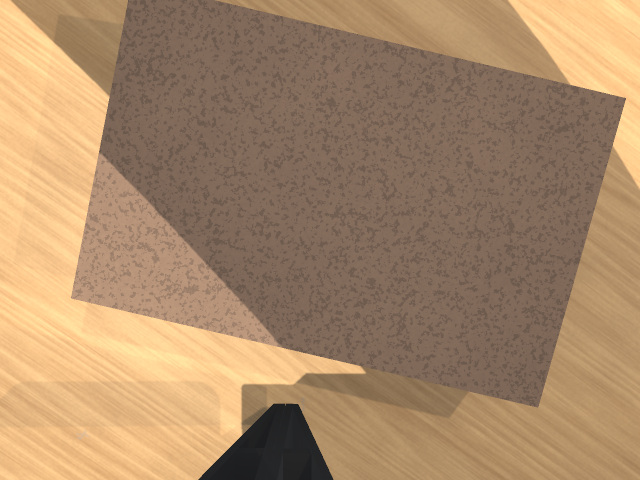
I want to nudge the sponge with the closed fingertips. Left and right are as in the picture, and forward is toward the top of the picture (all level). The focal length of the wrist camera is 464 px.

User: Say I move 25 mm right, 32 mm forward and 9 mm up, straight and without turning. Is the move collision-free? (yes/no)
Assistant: no
